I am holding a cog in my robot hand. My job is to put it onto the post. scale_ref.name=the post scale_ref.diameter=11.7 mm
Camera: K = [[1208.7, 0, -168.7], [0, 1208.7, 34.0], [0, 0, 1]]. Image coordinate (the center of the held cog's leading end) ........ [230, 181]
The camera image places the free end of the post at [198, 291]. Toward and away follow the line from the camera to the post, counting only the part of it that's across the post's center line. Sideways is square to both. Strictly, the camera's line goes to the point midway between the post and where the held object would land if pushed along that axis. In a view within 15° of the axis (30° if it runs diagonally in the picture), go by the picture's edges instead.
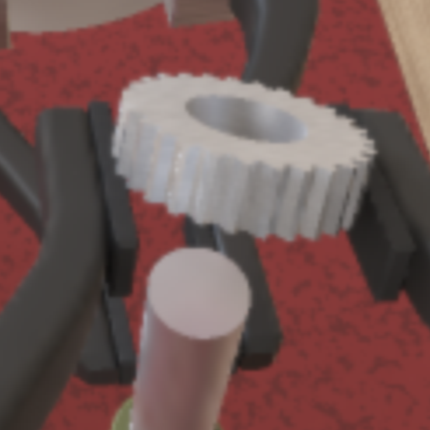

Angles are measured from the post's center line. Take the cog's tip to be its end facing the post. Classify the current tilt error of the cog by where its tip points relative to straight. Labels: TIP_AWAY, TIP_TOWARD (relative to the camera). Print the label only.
TIP_TOWARD
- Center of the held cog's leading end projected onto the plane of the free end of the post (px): [212, 264]
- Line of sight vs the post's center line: 26 degrees

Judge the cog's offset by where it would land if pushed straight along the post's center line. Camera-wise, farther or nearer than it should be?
Farther

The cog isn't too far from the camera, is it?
Yes, it is.
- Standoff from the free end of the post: 20 mm
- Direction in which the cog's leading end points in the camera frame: [-0.11, 0.94, 0.32]
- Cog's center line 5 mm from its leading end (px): [240, 139]
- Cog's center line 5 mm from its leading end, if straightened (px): [235, 157]
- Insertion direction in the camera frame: [0.15, 0.60, 0.78]
